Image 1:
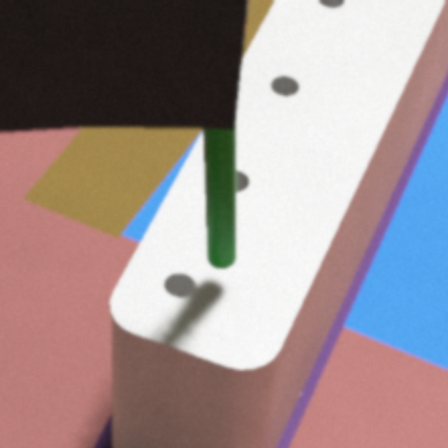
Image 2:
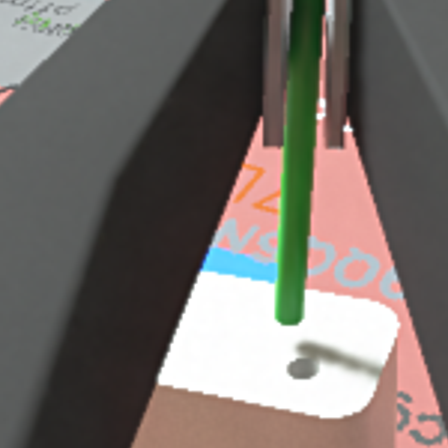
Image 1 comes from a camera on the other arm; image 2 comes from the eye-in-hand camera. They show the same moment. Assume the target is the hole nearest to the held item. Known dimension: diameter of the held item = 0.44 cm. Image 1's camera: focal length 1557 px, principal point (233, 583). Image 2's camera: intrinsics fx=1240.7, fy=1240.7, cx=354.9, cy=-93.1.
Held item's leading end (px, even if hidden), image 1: (221, 259)
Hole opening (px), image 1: (179, 285)
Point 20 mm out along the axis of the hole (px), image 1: (184, 186)
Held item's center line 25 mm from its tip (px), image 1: (219, 137)
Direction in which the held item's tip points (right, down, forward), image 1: [0.00, 0.43, 0.90]
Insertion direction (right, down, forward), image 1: [-0.06, 0.49, 0.87]
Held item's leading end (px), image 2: (288, 318)
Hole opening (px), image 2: (302, 369)
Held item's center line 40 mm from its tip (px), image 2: (304, 71)
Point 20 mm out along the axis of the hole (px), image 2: (301, 244)
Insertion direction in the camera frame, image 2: [0.00, 0.95, 0.32]
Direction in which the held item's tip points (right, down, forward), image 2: [-0.07, 0.92, 0.38]
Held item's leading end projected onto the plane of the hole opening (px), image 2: (289, 342)
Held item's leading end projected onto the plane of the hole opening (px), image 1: (220, 277)
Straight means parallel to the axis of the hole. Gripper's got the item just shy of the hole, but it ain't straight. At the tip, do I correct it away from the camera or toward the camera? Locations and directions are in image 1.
Toward
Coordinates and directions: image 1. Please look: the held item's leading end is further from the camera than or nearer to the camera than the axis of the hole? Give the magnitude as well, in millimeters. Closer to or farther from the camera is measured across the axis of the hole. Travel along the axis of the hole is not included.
Further, 1.8 mm
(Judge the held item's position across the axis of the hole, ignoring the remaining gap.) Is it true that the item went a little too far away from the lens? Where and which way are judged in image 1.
Yes
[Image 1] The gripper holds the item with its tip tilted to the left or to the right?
The tip is tilted to the right.
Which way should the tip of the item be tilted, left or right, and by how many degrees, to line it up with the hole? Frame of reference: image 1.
Left, 4 degrees
